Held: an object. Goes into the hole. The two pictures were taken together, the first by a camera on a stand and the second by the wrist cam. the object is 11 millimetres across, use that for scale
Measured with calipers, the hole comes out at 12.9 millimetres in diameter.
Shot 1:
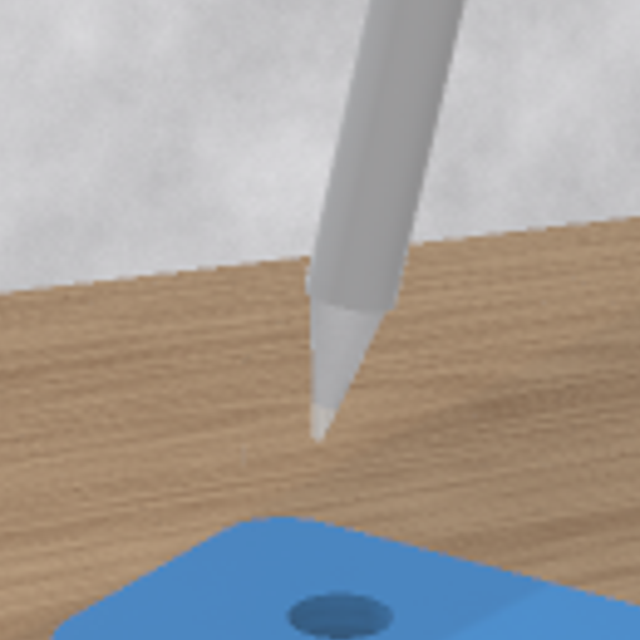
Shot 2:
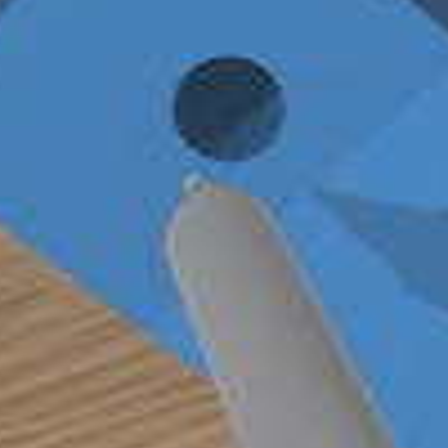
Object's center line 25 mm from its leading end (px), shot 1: [362, 240]
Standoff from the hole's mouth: 23.3 mm
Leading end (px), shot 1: [317, 438]
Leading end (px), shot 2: [192, 179]
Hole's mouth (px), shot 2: [228, 109]
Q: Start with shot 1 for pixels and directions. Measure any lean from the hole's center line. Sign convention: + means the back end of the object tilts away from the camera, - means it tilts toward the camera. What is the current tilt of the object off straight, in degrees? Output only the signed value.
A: +2
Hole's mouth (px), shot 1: [340, 616]
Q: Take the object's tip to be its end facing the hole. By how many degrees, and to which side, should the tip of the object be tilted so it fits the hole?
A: 11° to the right
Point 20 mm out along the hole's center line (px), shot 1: [343, 463]
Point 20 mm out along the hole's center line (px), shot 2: [223, 168]
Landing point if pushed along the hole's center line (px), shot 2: [201, 110]
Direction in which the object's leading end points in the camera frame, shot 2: [-0.19, -0.29, 0.94]
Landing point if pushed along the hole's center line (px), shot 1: [314, 617]
